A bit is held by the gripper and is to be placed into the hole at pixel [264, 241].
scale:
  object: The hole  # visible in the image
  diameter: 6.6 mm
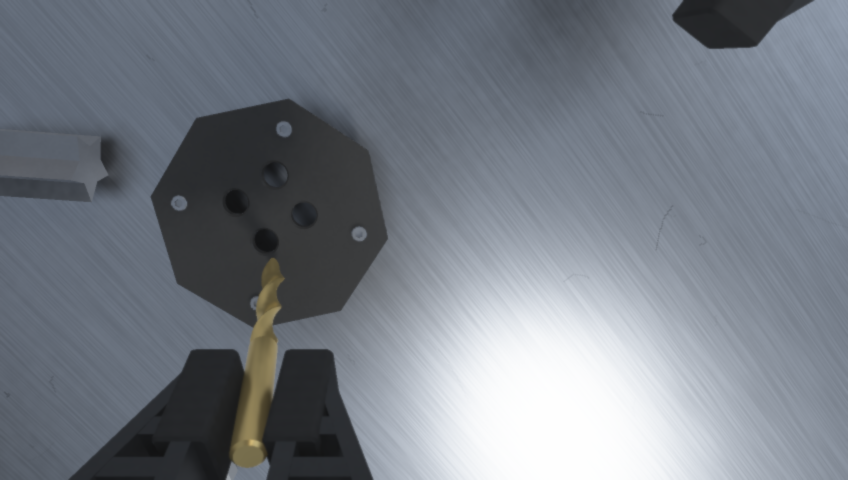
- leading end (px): (274, 267)
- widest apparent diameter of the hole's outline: 26 px
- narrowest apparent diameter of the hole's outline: 24 px
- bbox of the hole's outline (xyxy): [251, 229, 277, 254]
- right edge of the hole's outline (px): (277, 241)
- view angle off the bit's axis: 26 deg
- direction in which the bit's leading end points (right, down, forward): [-0.18, -0.39, 0.90]
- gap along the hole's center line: 4.6 mm
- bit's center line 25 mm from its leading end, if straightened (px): (249, 295)
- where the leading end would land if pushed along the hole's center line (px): (278, 263)
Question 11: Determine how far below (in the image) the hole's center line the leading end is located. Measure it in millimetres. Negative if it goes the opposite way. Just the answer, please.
+5.9
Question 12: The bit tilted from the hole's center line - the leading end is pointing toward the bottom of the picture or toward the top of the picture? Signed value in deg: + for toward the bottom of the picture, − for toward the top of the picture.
-13
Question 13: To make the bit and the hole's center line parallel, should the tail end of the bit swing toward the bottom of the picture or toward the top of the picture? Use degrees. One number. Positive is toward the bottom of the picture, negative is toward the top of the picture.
-13
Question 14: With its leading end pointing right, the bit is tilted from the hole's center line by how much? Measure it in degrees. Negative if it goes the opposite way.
-8
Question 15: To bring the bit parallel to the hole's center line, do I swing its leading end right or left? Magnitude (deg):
8 deg right
